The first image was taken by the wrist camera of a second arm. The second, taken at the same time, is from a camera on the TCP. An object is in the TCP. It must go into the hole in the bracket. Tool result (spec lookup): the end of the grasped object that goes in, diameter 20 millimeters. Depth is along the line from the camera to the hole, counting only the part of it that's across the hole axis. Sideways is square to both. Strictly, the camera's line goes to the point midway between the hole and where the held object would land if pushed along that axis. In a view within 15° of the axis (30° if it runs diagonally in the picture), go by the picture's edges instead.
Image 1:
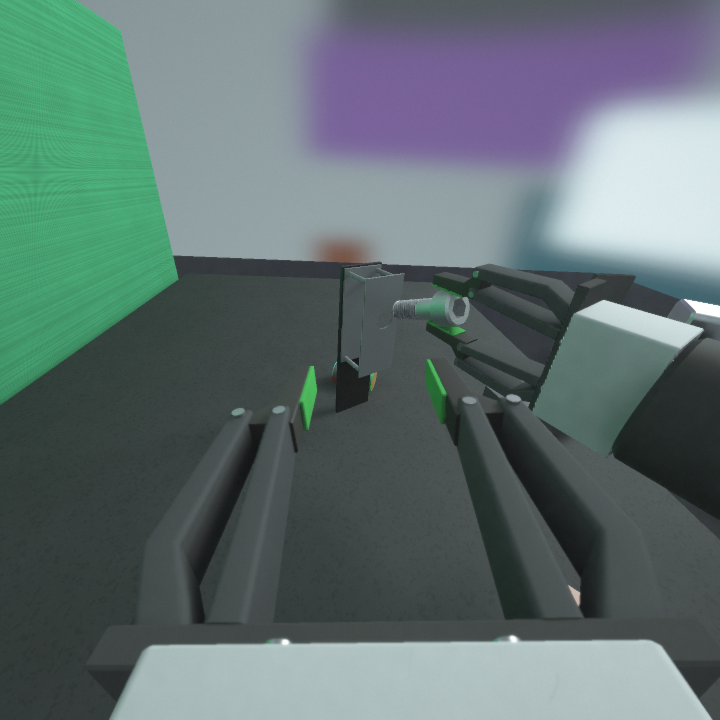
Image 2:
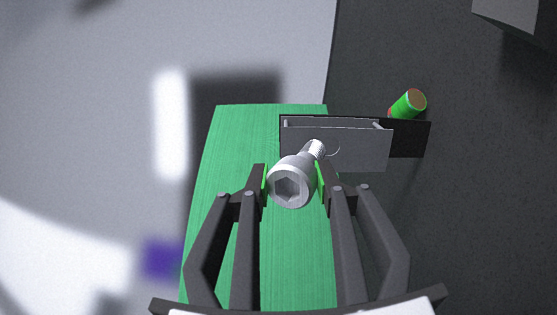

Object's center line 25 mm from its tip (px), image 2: (308, 160)
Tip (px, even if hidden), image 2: (315, 149)
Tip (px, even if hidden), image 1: (399, 310)
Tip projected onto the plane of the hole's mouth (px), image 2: (313, 142)
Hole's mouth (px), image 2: (329, 146)
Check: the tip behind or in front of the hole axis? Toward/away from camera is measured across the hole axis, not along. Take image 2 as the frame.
In front
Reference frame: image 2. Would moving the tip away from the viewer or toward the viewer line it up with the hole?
Away
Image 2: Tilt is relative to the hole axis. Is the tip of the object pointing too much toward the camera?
No
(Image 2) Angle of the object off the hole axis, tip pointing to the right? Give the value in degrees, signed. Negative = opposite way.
18.4
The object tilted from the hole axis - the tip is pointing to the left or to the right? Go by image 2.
Right
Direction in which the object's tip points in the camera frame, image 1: [-0.56, -0.10, 0.82]
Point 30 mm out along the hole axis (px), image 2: (336, 159)
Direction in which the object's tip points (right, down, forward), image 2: [0.39, -0.37, 0.85]
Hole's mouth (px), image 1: (385, 319)
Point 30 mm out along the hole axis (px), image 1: (403, 330)
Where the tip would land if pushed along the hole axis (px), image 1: (389, 304)
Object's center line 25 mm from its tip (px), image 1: (417, 309)
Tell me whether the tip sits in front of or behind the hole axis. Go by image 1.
In front
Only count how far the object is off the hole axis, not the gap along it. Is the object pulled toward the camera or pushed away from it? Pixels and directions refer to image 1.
pulled
